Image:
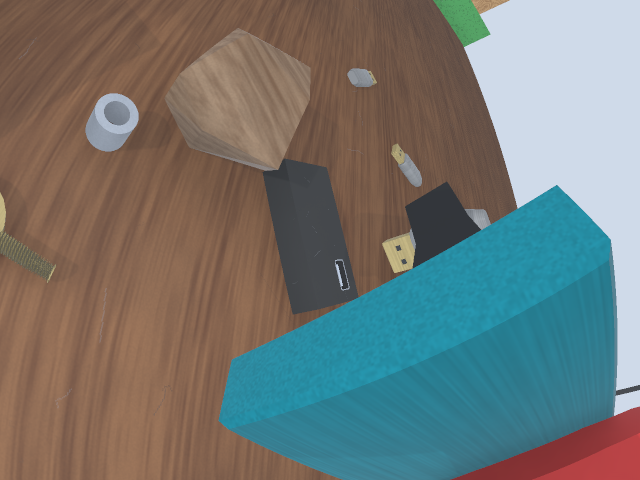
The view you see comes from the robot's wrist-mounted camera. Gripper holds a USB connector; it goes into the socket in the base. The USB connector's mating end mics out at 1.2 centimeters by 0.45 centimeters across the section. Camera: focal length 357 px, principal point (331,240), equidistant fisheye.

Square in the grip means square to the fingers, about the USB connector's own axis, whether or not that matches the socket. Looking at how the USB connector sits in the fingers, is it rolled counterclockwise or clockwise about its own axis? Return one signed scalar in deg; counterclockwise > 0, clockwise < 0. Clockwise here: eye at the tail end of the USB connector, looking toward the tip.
-27

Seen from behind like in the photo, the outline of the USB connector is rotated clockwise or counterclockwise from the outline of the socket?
counterclockwise

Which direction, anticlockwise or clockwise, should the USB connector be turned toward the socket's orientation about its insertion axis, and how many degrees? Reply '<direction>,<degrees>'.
clockwise,18

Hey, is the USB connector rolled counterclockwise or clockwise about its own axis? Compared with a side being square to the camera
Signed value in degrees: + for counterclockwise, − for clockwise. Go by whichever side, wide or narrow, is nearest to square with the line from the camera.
14

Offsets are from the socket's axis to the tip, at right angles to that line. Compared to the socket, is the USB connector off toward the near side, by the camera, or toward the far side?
Toward the near side, 10 mm.

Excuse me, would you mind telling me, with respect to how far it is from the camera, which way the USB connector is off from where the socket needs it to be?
Too near the camera
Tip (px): (390,256)
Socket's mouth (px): (342,274)
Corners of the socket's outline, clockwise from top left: (335,260), (342,260), (349,288), (341,289)
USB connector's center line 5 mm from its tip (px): (401,253)
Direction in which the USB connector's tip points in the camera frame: [-0.76, 0.27, 0.59]
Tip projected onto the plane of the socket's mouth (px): (327,274)
